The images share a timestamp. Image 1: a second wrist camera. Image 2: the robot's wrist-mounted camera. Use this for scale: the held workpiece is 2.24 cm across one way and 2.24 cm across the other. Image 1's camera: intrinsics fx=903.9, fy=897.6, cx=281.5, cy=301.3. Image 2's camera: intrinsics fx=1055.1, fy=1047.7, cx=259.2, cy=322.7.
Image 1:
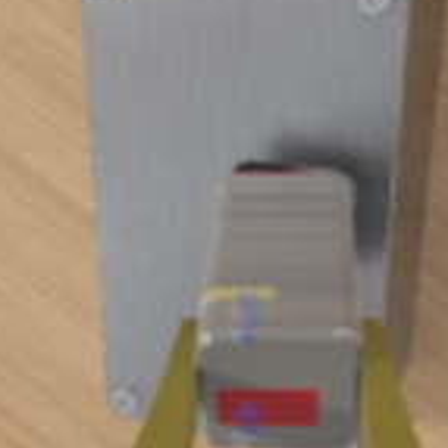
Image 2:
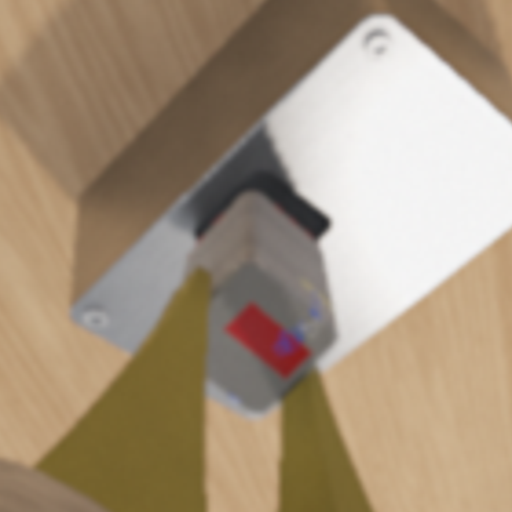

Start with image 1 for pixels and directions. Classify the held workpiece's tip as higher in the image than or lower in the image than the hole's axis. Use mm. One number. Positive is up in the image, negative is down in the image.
2.8
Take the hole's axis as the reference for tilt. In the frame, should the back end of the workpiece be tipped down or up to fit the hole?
up
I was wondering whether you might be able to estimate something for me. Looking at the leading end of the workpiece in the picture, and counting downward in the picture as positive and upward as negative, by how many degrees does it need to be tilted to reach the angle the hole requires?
+12°
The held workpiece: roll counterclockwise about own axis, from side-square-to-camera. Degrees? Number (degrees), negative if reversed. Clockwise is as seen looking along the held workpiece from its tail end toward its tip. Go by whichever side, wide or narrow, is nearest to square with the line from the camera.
1
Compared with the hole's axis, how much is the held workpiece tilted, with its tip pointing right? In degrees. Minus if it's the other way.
-17
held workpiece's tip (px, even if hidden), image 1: [283, 225]
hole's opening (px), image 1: [291, 226]
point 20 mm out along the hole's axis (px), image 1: [255, 265]
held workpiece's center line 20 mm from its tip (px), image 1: [282, 292]
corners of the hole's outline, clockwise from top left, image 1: [232, 157], [357, 172], [349, 293], [231, 274]
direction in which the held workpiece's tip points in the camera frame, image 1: [0.01, -0.60, 0.80]
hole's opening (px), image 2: [264, 229]
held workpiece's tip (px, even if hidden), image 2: [255, 257]
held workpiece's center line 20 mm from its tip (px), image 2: [254, 290]
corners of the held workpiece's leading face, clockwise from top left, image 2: [251, 190], [324, 253], [259, 321], [185, 260]
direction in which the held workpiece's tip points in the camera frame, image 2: [0.00, -0.38, 0.92]
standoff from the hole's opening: 7.4 mm
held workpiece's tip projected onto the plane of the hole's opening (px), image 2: [252, 235]
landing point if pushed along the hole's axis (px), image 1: [296, 212]
